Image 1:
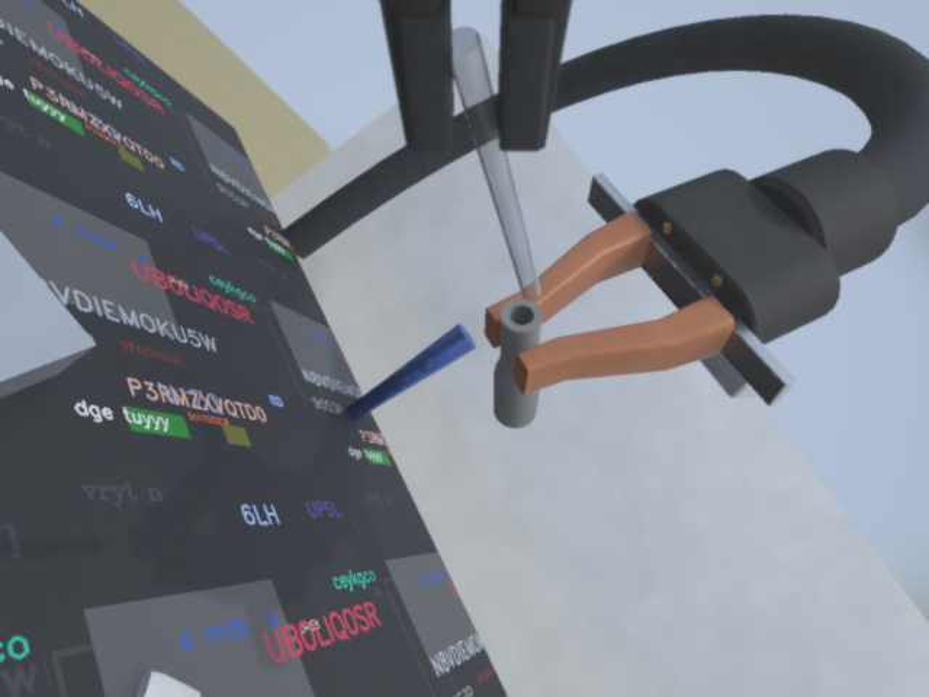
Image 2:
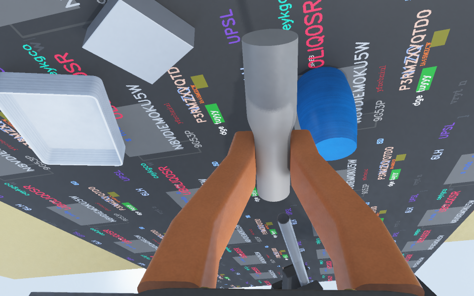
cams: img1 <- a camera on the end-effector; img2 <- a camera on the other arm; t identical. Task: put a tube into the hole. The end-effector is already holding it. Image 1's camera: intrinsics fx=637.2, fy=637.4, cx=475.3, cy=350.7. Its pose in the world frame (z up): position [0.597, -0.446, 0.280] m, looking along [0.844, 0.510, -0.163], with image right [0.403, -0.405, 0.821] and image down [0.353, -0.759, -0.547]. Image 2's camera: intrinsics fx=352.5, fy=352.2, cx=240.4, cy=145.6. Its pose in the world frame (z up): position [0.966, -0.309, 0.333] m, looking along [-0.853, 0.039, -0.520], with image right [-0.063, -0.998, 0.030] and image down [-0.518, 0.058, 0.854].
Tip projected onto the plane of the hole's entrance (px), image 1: (528, 323)
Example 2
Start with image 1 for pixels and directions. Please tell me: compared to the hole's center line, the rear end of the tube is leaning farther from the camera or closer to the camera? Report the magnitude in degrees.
17° closer
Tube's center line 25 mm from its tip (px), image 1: (523, 262)
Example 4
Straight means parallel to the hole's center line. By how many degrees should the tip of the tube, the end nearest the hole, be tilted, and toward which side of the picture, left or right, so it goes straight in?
8° to the left
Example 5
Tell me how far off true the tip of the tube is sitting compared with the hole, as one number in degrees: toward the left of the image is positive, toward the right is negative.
-8°
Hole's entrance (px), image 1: (521, 315)
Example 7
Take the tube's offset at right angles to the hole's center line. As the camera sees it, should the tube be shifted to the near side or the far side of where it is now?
the far side
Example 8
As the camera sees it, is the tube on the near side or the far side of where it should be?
the near side
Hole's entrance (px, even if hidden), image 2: (273, 190)
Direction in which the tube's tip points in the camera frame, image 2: [-0.25, -0.63, -0.74]
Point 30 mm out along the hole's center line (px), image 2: (274, 232)
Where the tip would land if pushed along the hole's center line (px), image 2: (283, 190)
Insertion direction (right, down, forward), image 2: [-0.07, -0.83, -0.55]
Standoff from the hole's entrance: 19 mm
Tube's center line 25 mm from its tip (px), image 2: (290, 239)
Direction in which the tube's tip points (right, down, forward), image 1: [0.19, 0.29, 0.94]
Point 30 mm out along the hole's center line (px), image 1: (525, 262)
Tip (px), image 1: (531, 292)
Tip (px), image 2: (283, 218)
